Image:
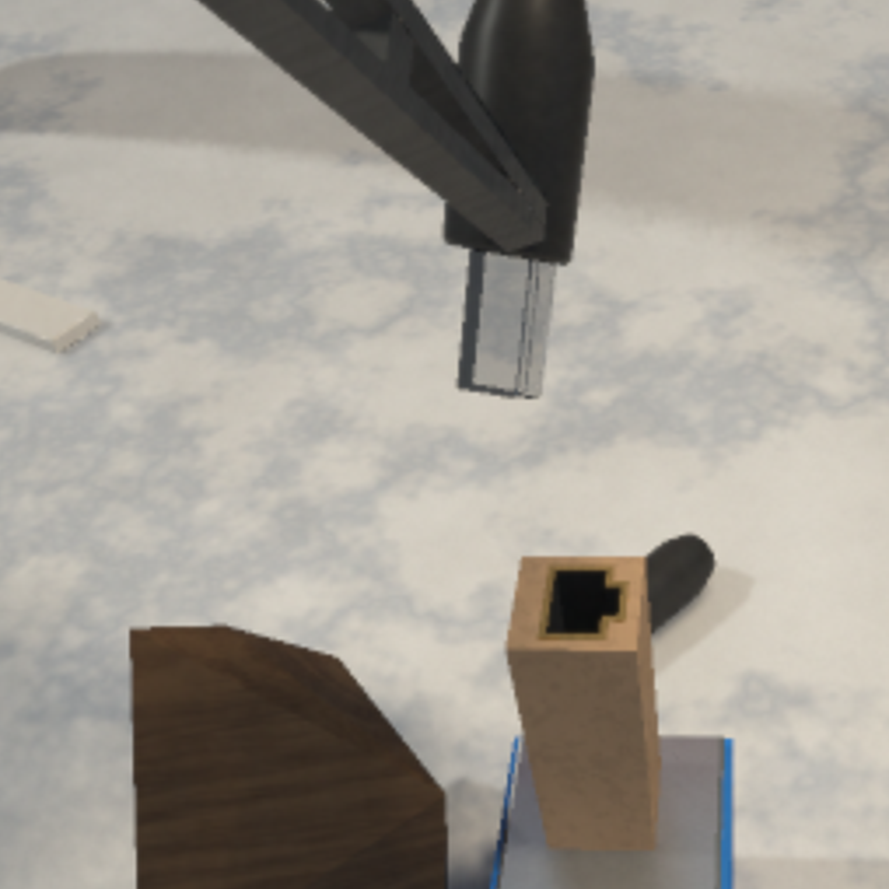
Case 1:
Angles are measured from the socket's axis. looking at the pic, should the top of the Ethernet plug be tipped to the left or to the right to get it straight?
left
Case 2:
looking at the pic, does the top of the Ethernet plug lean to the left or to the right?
right
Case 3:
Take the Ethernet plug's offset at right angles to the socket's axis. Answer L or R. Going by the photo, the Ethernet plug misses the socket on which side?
L
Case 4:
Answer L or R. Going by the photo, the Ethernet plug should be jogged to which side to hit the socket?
R
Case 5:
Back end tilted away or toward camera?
away
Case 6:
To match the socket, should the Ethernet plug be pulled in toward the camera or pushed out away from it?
Pulled in
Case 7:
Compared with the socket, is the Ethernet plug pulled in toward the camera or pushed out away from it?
Pushed out
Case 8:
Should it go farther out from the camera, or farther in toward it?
Farther in toward the camera, 6.7 mm.
